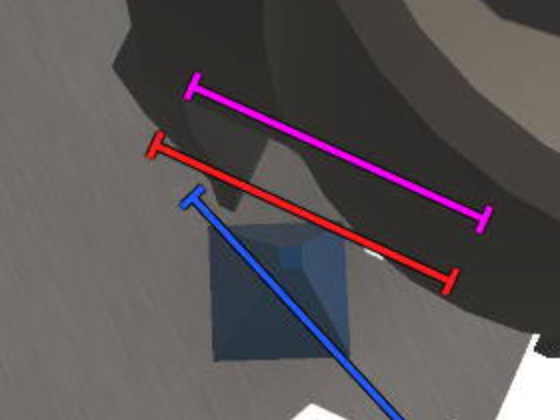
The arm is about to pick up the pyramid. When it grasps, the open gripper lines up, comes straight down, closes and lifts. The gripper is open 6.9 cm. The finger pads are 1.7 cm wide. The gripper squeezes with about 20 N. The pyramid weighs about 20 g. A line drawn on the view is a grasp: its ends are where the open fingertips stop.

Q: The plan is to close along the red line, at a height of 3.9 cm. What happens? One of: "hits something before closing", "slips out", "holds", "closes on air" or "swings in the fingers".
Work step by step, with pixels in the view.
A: Open fingertips: (155, 145) and (450, 281)
Way in: clear.
The fingers overlap it by 1.4 cm from their tips.
They meet a corner or a slope.
That's too steep for friction to hold.
Answer: slips out
